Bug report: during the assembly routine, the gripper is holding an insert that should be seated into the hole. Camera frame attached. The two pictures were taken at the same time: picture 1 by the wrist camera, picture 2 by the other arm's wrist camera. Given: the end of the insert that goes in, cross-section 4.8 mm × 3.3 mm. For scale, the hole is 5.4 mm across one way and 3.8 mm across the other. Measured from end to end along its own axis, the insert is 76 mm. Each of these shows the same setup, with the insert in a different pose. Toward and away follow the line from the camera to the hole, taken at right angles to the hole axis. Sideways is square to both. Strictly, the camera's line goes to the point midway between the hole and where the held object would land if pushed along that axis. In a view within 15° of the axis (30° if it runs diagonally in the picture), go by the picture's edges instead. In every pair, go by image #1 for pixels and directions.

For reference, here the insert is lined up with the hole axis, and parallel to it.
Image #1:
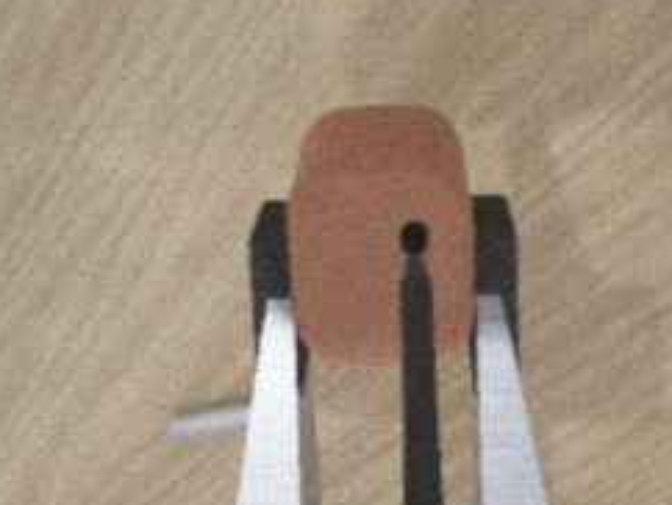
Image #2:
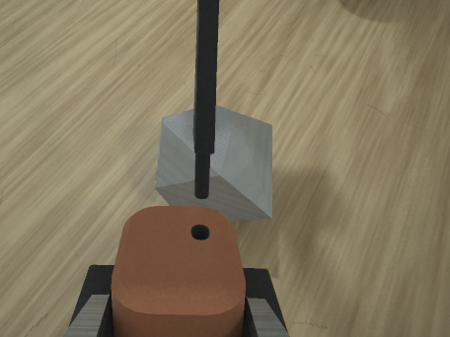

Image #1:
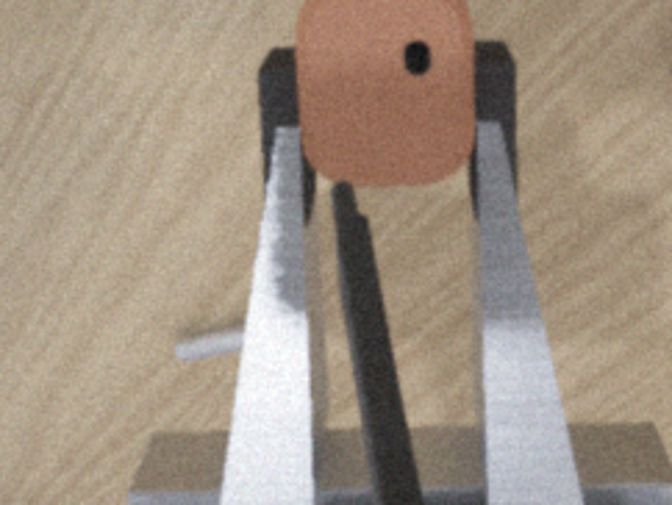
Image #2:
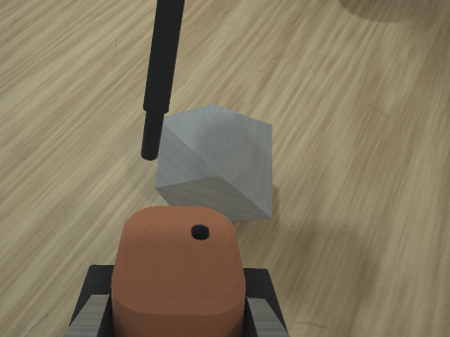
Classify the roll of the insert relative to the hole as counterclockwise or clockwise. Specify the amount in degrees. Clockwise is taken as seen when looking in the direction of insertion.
0°

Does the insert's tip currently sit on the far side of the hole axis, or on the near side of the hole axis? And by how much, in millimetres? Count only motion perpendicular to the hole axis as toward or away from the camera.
12 mm to the far side

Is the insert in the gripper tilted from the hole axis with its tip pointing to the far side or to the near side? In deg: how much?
12° to the near side
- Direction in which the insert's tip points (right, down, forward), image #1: [-0.12, -0.44, 0.89]

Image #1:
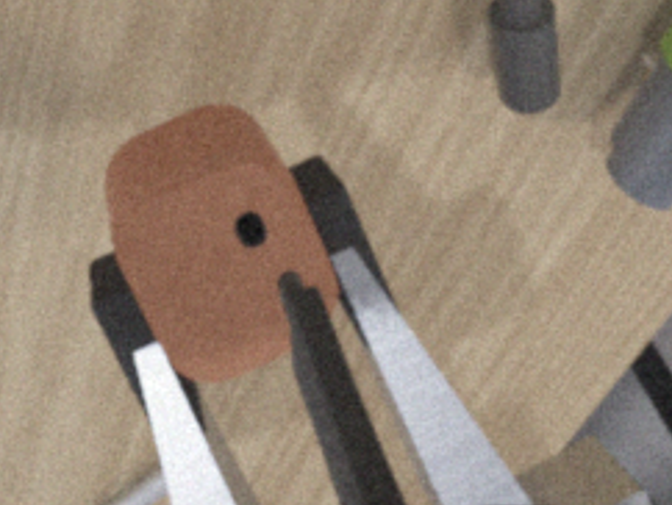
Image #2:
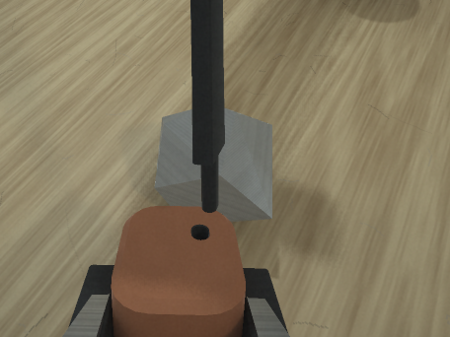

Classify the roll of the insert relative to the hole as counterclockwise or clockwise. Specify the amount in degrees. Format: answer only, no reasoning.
19° clockwise

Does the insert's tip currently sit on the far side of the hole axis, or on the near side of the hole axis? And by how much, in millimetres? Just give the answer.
5 mm to the far side
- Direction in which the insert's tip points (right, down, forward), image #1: [-0.23, -0.22, 0.95]

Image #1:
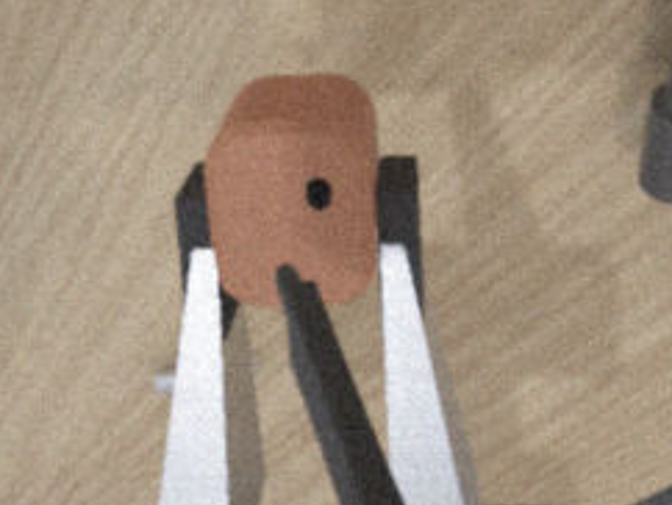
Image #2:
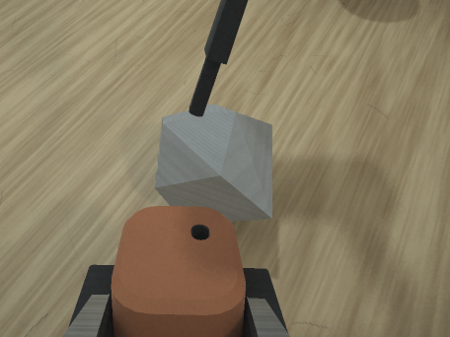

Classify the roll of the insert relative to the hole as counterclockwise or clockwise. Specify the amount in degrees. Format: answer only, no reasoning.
1° clockwise

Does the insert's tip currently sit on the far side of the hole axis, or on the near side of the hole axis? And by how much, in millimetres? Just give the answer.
0 mm

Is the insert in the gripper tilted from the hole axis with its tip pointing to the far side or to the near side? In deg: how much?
5° to the far side
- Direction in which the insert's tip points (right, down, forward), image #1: [-0.24, -0.24, 0.94]

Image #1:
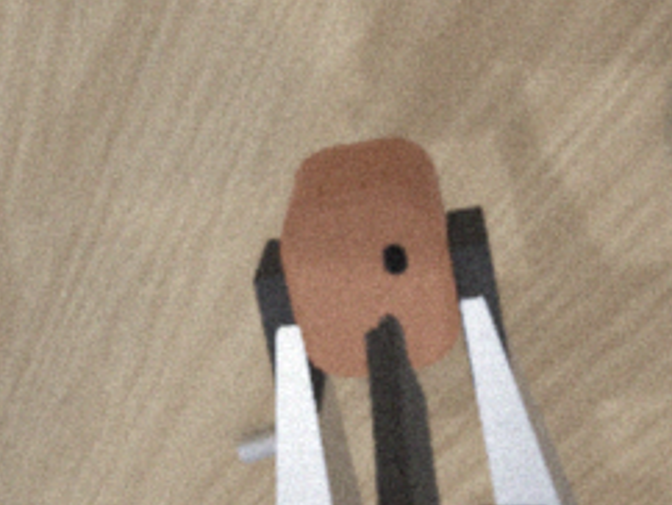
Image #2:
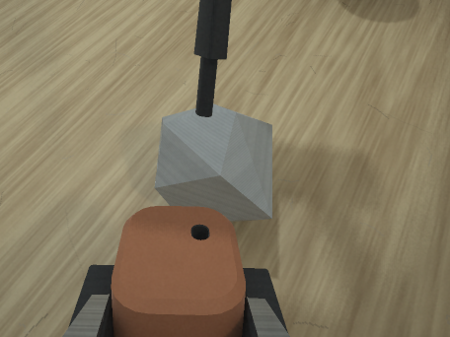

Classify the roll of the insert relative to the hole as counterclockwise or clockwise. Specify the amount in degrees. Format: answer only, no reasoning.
13° counterclockwise

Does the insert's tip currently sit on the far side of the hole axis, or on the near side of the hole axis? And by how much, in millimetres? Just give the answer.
3 mm to the near side

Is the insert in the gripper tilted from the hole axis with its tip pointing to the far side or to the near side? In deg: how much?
8° to the far side
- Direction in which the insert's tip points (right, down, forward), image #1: [-0.02, -0.11, 0.99]

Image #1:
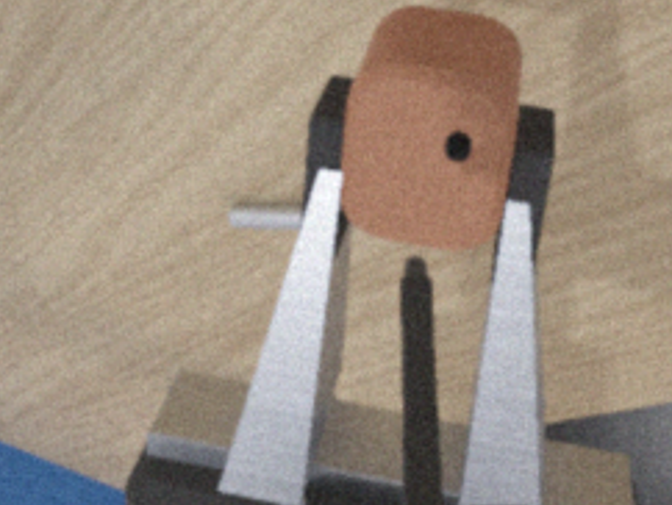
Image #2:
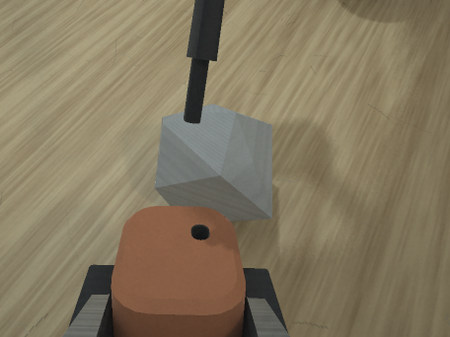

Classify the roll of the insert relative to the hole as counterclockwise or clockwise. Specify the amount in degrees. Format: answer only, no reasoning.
8° counterclockwise

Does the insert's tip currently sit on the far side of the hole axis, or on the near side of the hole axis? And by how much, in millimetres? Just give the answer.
3 mm to the far side

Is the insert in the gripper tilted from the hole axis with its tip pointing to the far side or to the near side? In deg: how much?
11° to the far side
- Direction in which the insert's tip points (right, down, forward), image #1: [0.03, -0.25, 0.97]
